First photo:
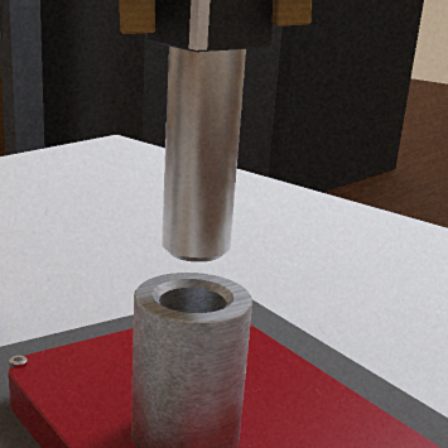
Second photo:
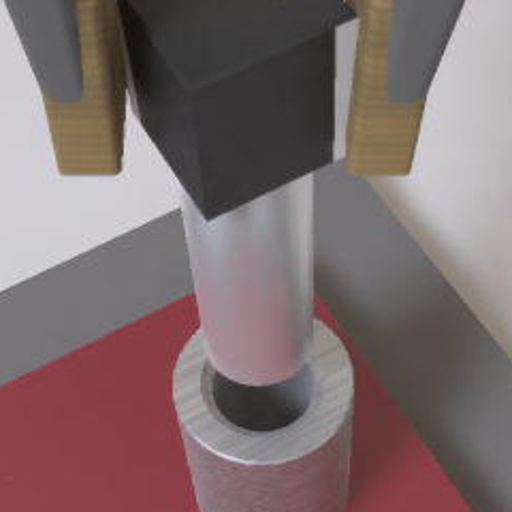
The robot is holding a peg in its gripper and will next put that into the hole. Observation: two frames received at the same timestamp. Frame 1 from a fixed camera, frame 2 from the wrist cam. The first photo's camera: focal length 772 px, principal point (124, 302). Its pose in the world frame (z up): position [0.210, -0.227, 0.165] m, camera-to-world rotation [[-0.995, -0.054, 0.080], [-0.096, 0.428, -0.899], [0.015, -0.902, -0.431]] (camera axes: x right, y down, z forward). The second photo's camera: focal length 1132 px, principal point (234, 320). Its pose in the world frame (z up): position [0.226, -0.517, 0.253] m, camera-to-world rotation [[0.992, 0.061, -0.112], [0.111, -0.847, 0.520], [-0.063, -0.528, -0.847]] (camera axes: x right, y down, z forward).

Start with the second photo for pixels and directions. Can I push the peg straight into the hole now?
Yes. It's lined up and straight, so slide it straight in.
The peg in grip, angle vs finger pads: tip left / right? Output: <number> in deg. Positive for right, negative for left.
3.6
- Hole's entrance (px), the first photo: (193, 295)
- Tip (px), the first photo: (195, 251)
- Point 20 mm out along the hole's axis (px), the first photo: (197, 226)
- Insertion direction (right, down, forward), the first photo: [-0.01, 0.90, 0.43]
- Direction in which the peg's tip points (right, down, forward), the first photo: [-0.01, 0.90, 0.43]
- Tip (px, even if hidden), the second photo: (259, 343)
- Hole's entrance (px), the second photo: (262, 380)
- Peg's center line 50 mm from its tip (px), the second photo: (242, 149)
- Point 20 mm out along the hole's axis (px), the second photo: (257, 321)
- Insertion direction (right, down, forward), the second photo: [0.06, 0.53, 0.85]
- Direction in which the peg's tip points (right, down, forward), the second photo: [0.06, 0.53, 0.85]
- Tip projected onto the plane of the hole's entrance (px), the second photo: (262, 380)
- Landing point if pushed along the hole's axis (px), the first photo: (193, 295)
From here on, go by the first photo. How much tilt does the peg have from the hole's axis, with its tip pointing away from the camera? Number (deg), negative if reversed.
-0.1
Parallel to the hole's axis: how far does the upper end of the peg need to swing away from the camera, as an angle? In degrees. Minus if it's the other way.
-0.1
